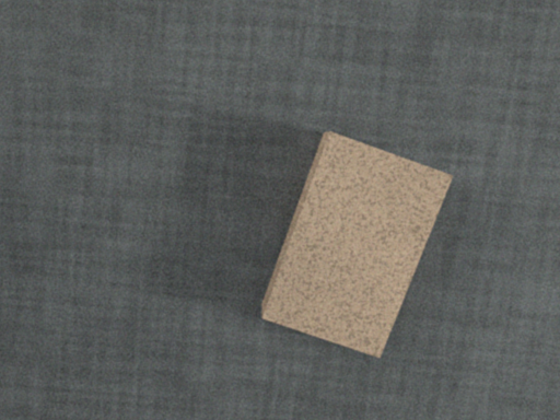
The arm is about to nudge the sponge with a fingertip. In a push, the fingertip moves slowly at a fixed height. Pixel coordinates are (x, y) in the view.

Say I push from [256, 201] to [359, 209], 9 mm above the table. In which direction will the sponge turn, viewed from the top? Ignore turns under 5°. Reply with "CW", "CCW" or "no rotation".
CW
